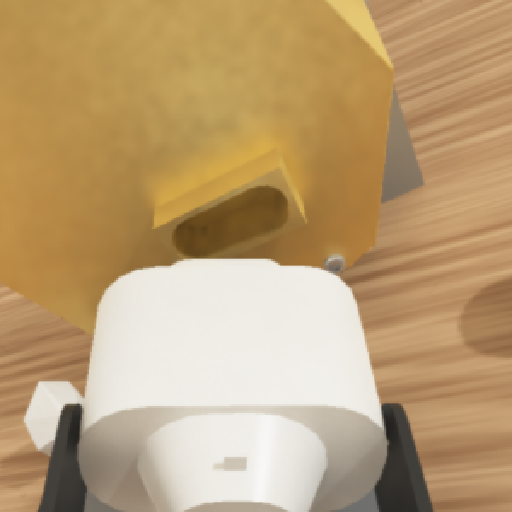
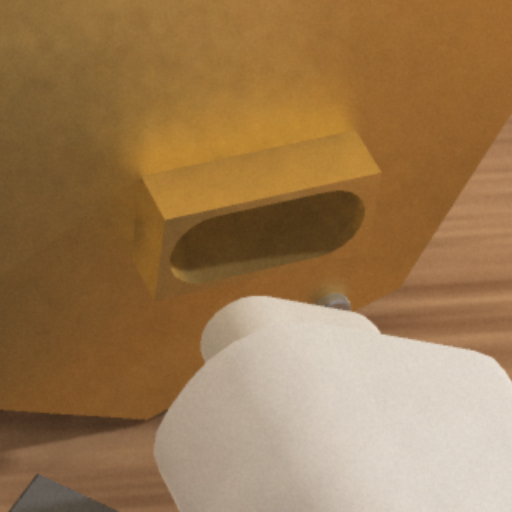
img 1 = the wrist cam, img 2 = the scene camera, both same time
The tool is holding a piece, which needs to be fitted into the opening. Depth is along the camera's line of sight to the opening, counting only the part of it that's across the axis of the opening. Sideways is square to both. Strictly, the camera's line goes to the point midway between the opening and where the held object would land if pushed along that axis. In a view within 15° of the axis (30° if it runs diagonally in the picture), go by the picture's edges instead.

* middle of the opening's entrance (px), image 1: (229, 226)
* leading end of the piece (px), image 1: (225, 282)
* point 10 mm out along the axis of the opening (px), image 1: (230, 249)
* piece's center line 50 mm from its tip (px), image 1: (230, 437)
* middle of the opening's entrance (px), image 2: (268, 236)
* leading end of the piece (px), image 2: (286, 335)
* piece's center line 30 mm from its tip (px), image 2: (370, 483)
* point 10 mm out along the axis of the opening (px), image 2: (294, 283)
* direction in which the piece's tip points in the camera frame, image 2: [-0.37, -0.62, 0.69]
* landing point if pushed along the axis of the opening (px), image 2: (243, 259)
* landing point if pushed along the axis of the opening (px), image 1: (223, 243)

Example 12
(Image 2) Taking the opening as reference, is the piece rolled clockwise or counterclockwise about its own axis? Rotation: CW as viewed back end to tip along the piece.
clockwise

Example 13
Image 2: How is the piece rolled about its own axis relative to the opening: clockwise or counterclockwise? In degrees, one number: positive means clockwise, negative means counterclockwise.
27.7

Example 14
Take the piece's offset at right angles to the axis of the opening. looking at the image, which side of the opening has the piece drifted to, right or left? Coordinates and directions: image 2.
left

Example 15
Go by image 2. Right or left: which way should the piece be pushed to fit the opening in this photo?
It should be pushed to the right.

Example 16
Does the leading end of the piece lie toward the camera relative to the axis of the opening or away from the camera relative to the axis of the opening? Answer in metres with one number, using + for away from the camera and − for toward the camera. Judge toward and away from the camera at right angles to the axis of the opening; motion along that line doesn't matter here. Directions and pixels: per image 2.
0.0017

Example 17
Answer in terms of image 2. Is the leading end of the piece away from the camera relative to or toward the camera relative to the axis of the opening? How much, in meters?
away, 0.0017 m

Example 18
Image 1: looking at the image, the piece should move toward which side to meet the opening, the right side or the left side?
the right side

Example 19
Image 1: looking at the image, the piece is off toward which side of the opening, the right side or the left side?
the left side
